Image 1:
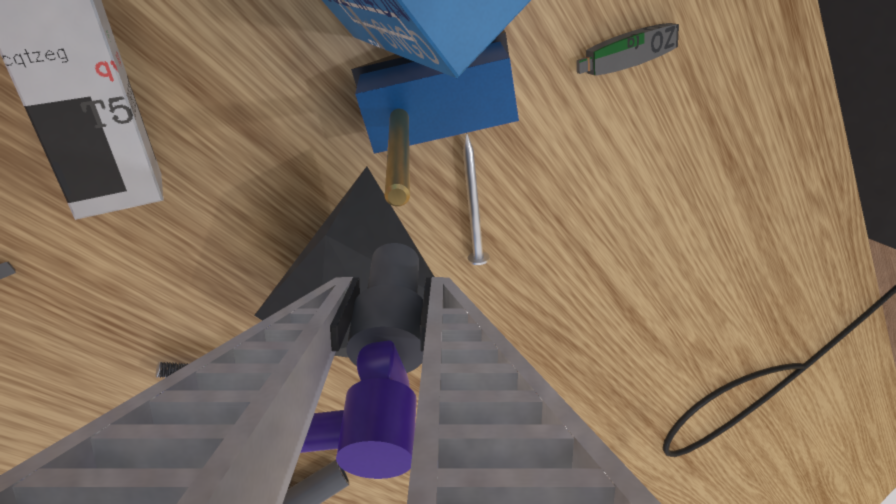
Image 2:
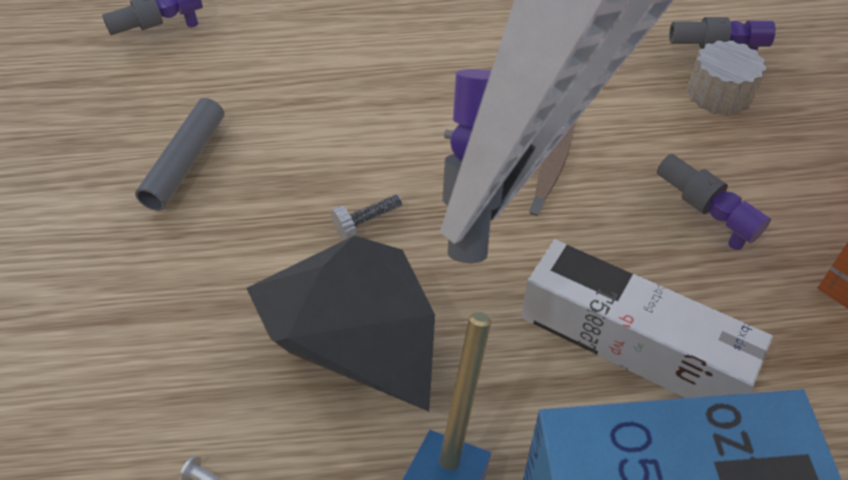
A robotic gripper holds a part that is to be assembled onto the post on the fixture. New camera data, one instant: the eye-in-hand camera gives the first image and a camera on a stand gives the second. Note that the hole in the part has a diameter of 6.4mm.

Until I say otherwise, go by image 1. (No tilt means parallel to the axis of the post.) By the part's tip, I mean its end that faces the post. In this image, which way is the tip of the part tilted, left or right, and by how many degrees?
Right, 3 degrees

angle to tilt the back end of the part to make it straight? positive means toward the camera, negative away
+9°

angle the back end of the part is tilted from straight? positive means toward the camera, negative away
-9°

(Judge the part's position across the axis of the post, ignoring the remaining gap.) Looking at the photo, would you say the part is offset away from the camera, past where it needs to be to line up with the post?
Yes

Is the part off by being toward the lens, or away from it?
Away from the lens, 7.5 mm.

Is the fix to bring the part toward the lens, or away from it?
Toward the lens, 7.5 mm.
